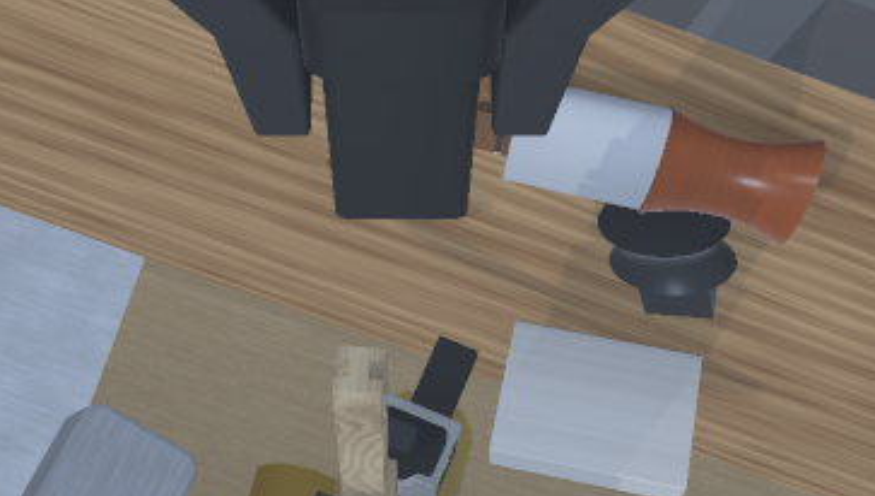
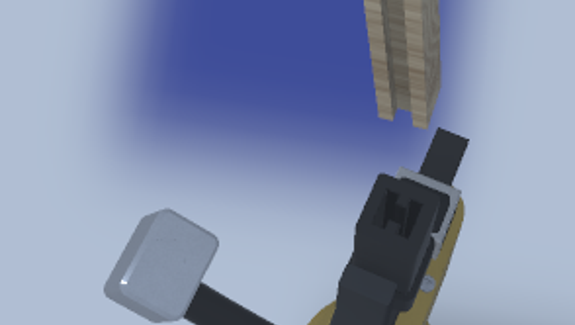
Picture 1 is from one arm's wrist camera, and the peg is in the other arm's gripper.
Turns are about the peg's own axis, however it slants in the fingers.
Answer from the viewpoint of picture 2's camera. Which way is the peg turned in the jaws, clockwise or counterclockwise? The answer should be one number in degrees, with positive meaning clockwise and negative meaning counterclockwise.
+18
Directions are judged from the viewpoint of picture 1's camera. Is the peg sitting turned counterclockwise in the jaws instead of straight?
yes
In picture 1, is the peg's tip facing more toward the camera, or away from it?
toward
